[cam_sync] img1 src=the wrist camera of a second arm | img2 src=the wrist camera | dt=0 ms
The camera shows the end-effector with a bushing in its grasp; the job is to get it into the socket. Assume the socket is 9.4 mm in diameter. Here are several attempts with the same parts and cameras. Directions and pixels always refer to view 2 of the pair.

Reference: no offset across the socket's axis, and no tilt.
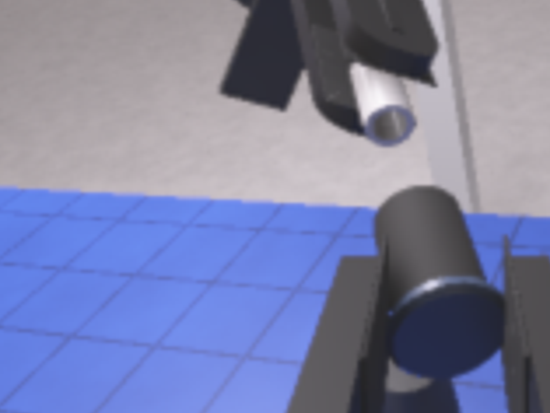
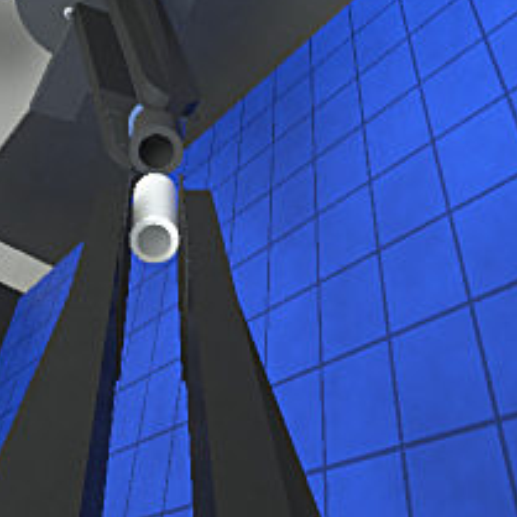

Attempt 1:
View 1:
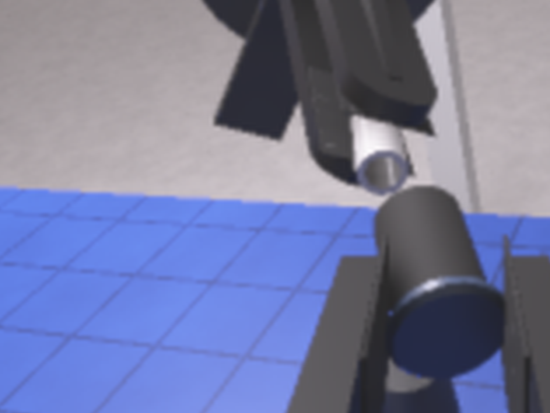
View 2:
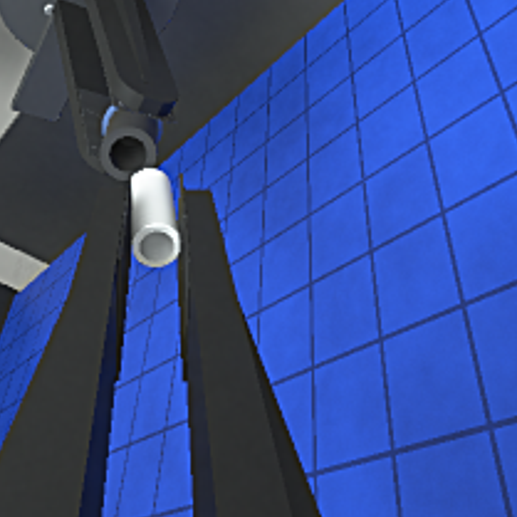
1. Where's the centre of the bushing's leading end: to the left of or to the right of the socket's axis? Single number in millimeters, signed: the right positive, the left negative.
+5.8
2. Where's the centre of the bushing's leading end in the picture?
[149, 188]
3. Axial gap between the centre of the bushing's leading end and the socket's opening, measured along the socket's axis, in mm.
21.0 mm

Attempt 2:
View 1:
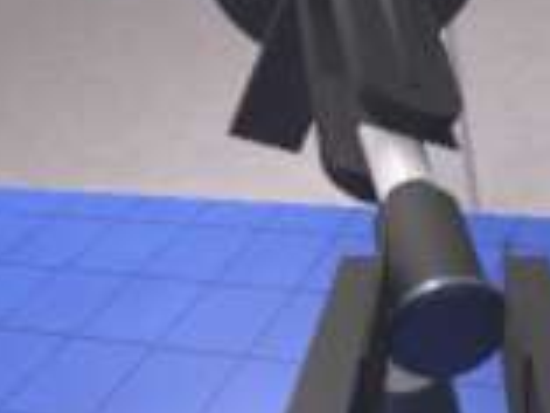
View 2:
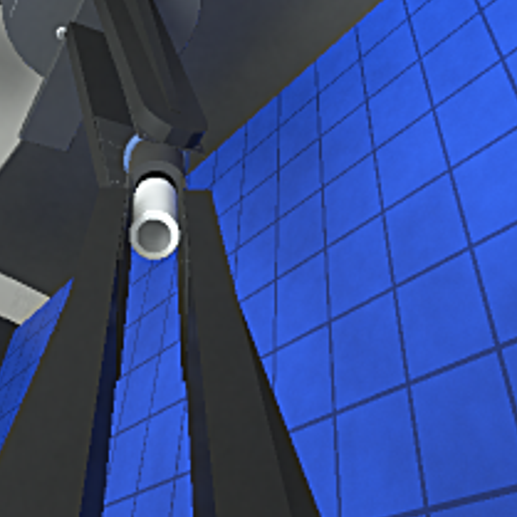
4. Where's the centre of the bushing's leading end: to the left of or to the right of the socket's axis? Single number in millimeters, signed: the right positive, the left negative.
0.0
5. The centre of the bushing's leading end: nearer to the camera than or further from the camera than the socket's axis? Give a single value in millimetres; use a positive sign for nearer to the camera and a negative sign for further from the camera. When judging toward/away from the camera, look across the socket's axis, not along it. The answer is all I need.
+0.1
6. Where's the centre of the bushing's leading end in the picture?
[155, 199]
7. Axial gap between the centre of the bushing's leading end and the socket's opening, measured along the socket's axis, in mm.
5.2 mm

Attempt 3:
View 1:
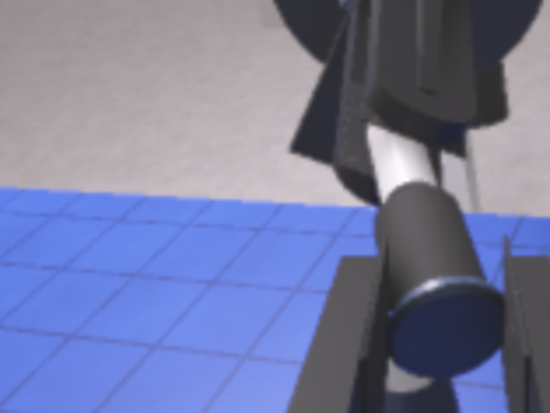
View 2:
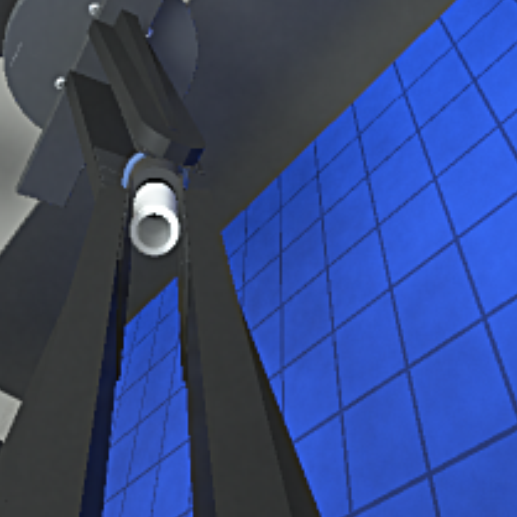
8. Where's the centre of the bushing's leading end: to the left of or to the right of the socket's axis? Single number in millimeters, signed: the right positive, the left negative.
+0.1
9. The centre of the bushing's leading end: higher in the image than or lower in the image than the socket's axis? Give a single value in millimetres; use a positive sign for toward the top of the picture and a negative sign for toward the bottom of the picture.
-0.1
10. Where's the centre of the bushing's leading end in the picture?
[155, 203]
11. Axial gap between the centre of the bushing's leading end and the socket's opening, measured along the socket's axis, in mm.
4.8 mm

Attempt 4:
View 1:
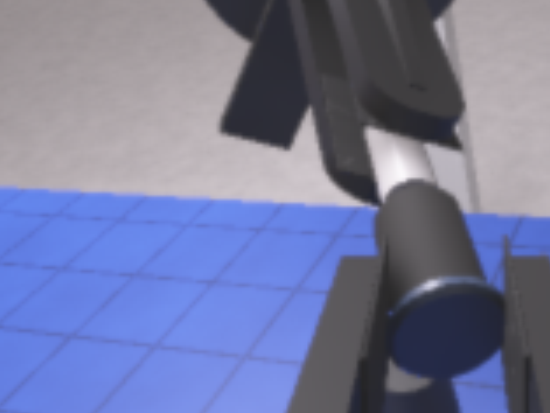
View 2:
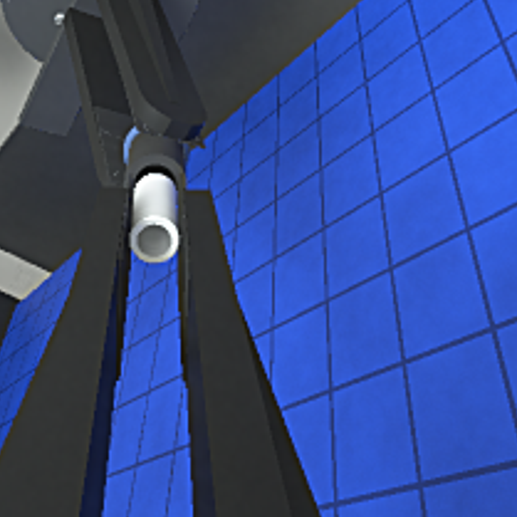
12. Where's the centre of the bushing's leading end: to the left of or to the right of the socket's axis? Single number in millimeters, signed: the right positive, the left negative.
+0.1
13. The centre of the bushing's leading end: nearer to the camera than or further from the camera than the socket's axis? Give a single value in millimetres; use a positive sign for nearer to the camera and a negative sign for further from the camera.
-0.1
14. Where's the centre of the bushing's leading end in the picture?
[155, 194]
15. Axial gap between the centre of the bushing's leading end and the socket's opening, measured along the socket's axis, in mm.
5.3 mm
